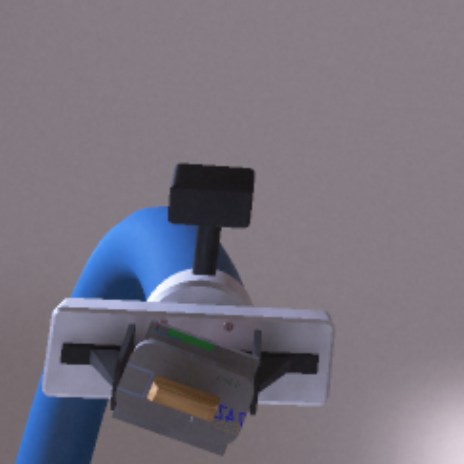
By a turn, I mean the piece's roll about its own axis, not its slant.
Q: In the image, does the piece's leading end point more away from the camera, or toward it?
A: toward
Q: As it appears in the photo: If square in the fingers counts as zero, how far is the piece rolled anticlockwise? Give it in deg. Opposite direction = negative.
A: -16.2
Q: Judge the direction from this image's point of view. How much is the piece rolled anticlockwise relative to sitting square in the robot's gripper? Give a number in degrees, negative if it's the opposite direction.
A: -16.2
